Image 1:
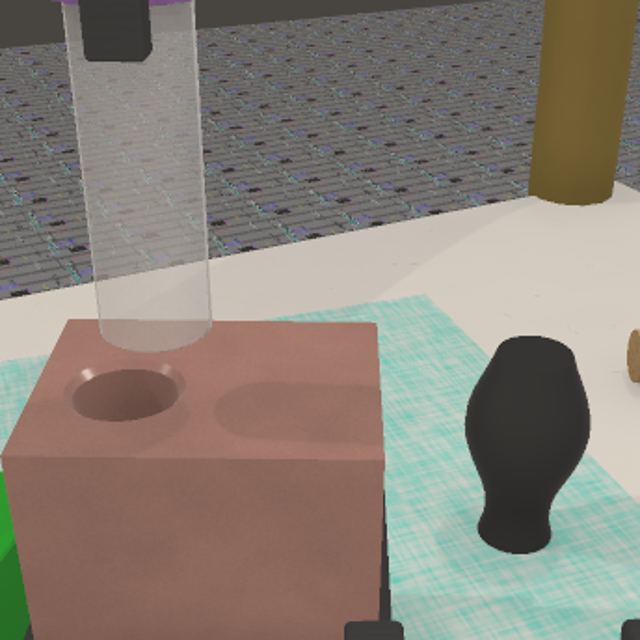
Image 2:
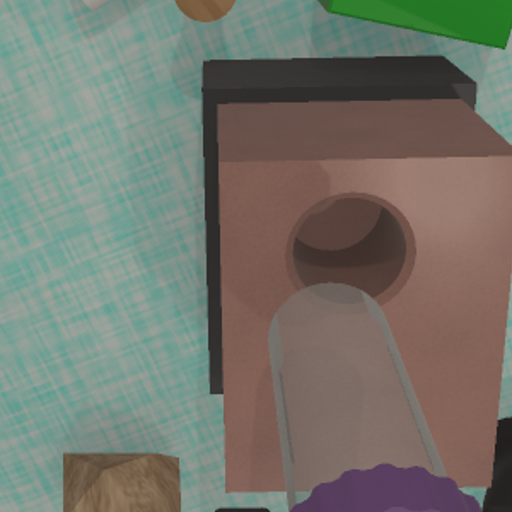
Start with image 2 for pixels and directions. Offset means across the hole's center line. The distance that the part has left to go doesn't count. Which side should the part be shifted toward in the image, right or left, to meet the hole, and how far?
Right, 10.4 mm
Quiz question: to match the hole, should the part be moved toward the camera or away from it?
Toward it
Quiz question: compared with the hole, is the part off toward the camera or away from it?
Away from it
